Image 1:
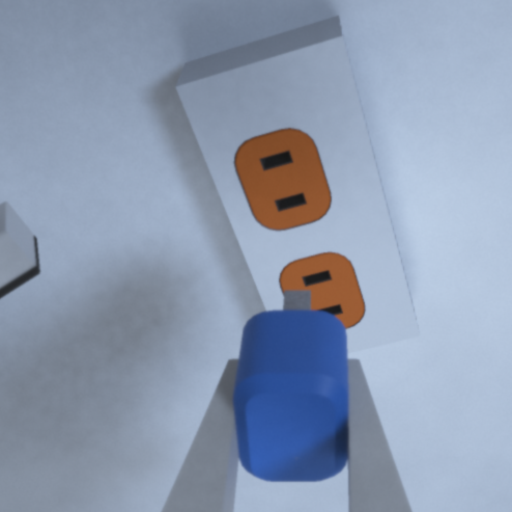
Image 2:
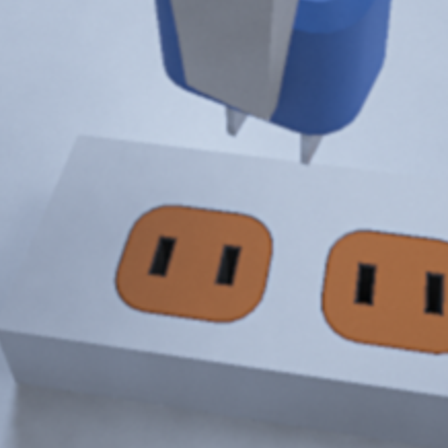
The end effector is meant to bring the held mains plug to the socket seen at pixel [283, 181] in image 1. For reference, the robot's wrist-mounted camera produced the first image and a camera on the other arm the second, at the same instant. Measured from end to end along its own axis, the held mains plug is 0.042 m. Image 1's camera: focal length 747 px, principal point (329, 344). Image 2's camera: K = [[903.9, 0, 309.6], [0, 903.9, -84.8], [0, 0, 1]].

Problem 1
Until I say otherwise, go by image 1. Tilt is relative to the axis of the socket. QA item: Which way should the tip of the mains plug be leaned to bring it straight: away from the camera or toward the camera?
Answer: The tip should be leaned 2° away from the camera.
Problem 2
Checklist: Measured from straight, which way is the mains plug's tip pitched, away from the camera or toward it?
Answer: The tip is pitched 2° toward the camera.
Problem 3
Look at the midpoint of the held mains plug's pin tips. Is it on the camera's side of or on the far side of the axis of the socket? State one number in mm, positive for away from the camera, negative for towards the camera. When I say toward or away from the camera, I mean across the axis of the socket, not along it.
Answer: 15.6
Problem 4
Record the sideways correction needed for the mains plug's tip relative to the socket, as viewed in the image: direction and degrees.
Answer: Left, 2°
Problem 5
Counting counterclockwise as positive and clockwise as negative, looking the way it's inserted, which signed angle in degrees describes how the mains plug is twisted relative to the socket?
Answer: -16°
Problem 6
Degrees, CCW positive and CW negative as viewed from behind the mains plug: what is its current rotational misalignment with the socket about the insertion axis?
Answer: -16°
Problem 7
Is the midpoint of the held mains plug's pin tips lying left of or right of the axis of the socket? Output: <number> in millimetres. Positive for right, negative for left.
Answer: 4.2
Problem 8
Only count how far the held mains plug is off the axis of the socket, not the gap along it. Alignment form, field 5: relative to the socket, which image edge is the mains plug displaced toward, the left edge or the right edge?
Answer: Right edge
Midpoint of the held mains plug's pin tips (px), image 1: (298, 313)
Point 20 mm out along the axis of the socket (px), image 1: (282, 215)
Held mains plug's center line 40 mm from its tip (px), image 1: (292, 431)
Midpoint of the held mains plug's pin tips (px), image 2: (275, 136)
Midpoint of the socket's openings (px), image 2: (195, 260)
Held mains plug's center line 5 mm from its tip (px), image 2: (275, 116)
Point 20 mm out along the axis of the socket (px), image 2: (187, 196)
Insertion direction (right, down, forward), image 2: [-0.01, 0.79, 0.61]
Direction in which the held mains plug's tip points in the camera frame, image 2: [-0.02, 0.77, 0.64]
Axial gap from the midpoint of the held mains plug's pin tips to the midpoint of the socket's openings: 40.4 mm
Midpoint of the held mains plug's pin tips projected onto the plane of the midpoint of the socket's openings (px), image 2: (279, 276)
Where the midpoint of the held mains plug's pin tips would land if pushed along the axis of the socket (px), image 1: (298, 233)
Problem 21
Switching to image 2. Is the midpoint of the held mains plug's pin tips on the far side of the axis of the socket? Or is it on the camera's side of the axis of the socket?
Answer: Camera's side
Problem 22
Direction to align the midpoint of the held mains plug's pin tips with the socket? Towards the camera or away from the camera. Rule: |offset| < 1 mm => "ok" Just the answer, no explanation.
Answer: Away
